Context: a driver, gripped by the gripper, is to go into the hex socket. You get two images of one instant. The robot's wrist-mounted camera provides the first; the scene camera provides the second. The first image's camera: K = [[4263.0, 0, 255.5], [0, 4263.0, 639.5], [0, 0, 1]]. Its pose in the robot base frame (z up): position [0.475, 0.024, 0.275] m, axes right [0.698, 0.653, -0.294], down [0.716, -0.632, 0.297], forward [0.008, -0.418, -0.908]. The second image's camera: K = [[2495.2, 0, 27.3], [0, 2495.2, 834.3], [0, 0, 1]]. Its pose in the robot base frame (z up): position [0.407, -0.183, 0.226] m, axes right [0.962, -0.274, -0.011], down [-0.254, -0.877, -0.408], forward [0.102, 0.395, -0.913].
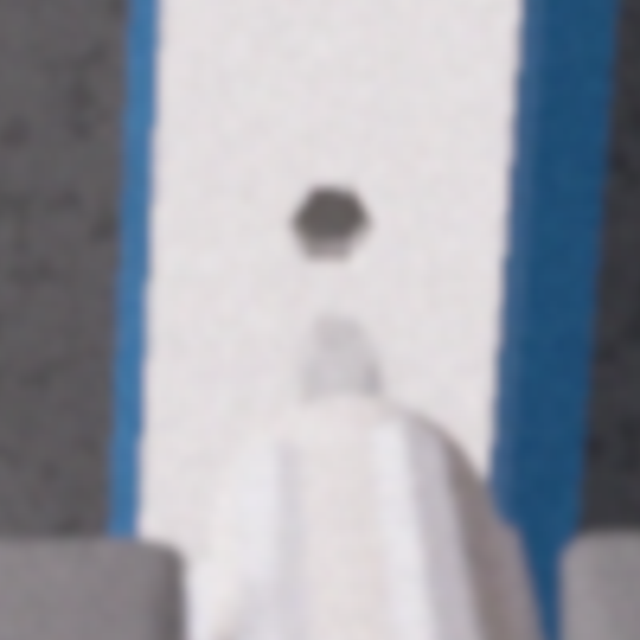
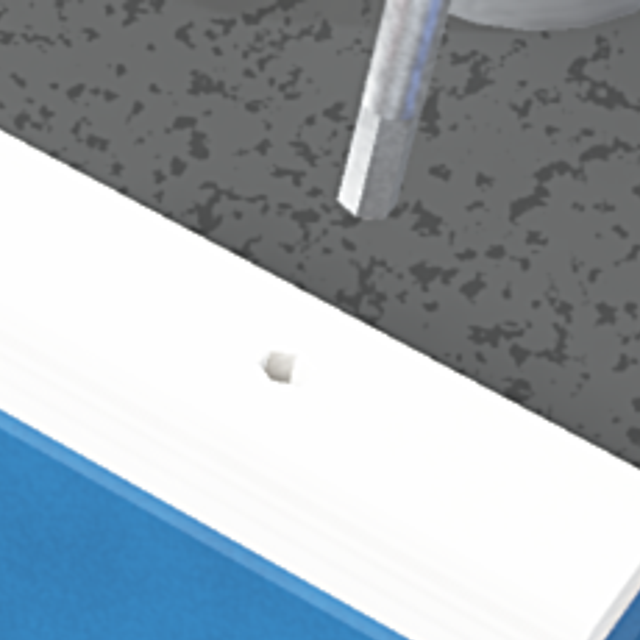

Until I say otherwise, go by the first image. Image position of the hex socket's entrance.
(333, 225)
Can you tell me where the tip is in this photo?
(336, 354)
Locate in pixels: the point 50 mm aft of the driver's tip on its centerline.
(358, 592)
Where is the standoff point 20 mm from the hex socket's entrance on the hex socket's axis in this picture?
(336, 310)
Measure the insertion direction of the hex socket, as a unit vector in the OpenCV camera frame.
[0.01, -0.32, 0.95]
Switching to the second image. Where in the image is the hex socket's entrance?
(286, 365)
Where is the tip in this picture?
(366, 204)
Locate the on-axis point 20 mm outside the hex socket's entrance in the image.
(340, 186)
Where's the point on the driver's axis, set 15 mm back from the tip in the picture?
(406, 48)
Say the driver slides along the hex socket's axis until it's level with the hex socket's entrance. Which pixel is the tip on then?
(311, 378)
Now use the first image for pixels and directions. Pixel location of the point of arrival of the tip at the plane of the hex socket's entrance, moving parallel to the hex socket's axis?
(333, 268)
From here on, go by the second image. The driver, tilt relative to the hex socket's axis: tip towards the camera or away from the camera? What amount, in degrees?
Towards, 1 deg
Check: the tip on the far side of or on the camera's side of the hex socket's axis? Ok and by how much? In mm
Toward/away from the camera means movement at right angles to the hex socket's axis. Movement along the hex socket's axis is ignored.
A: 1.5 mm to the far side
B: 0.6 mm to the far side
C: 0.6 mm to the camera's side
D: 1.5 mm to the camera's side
C
